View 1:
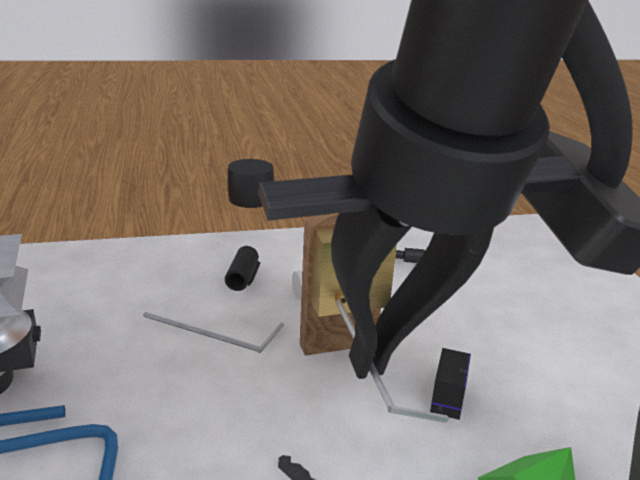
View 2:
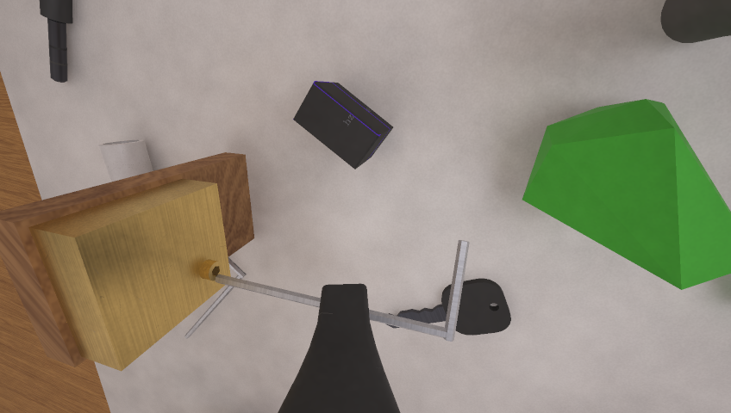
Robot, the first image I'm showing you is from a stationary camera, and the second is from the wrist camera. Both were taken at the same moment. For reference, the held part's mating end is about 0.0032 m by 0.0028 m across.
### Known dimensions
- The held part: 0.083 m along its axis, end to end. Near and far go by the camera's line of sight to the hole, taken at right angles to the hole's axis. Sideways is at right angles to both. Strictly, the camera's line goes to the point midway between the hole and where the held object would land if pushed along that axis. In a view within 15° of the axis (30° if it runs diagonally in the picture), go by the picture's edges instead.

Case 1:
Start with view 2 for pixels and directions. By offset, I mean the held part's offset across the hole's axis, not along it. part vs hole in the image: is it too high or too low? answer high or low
low
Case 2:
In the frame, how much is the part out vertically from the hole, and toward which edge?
2 mm, toward the bottom edge
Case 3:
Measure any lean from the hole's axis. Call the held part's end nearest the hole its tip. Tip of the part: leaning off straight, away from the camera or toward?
Toward
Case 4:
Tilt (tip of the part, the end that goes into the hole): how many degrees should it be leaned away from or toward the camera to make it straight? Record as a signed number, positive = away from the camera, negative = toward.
3°
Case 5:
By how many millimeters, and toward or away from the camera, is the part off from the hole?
2 mm away from the camera.
